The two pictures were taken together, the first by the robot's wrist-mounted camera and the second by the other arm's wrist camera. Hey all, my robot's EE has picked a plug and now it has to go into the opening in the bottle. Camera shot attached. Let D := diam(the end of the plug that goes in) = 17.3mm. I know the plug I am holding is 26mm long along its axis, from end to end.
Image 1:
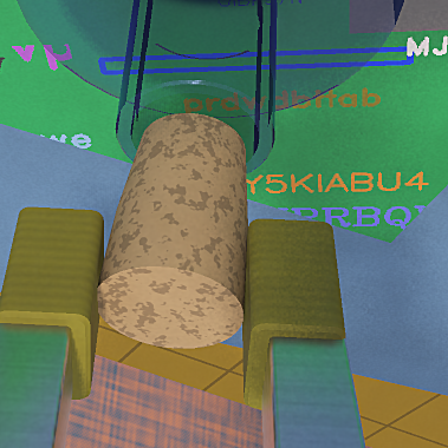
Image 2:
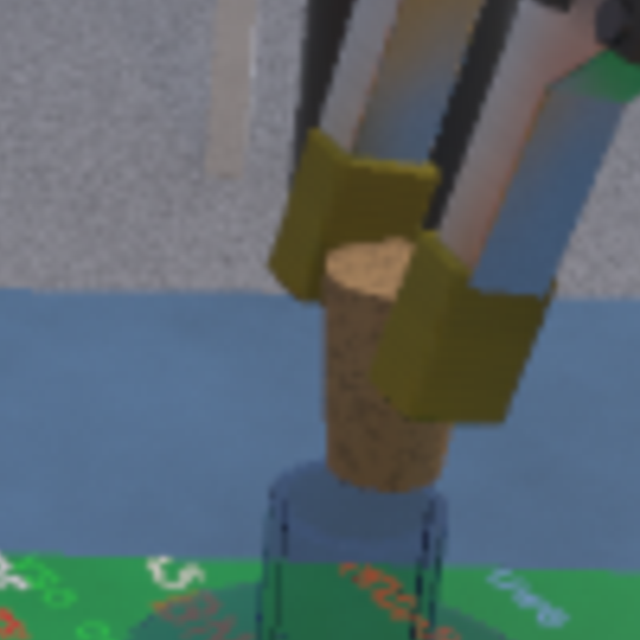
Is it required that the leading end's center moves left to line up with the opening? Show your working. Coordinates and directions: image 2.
Leading end at (384, 465), opening at (359, 501)
Gap along the axis ≈ 4.6 mm
Pushed straight in, it lands at (380, 497)
Its miss has a component of 20.7 px right
Scale that way ≈ 8.04 px/mm
Offset = 20.7 / 8.04 = 2.6 mm
Answer: yes
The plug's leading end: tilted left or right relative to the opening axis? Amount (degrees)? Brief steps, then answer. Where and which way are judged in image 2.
Leading end at (384, 465)
20 mm back along its center line: (398, 315)
If it were straight, that would be at (402, 319)
The difference has a component of 4.8 px left
At about 8.41 px/mm, that's 4.8 / 8.41 = 0.6 mm
Its back end leans asin(0.6 / 20) = 2° that way, so its leading end points right
Answer: 2° right
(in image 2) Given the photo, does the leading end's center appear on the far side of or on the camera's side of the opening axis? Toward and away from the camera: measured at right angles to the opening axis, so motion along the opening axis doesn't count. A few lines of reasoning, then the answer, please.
Image 2: leading end at (384, 465), opening at (359, 501)
Image 1: leading end at (193, 148), opening at (194, 137)
Let g be the gap along the axis, d the offset away from image 2's camera, and s the offset to the right in image 2
s ≈ 2.6 mm
In image 2 it looks 4.8 mm out along the axis: 0.86 g + 0.51 d = 4.8
In image 1 it looks -0.1 mm across the axis (right is positive): -0.87 d + 0.49 s = -0.1
Solving: g = 4.6 mm, d = 1.6 mm
Answer: far side
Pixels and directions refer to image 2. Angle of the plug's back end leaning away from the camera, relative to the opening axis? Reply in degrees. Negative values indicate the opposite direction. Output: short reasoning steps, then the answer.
Leading end at (384, 465)
20 mm back along its center line: (398, 315)
If it were straight, that would be at (402, 319)
The difference has a component of 3.4 px away from the camera
At about 3.65 px/mm, that's 3.4 / 3.65 = 0.9 mm
Its back end leans asin(0.9 / 20) = 3° that way, so its leading end points towards the camera
Answer: 3
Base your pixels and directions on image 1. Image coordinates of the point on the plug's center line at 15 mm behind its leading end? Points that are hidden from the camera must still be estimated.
(179, 237)
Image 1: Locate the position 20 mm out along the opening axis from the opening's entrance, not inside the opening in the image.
(185, 253)
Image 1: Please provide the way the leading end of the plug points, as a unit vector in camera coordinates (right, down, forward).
[0.12, -0.75, 0.65]
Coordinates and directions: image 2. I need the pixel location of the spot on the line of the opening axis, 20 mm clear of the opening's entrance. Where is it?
(376, 357)
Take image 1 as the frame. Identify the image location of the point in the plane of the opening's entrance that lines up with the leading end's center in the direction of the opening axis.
(195, 123)
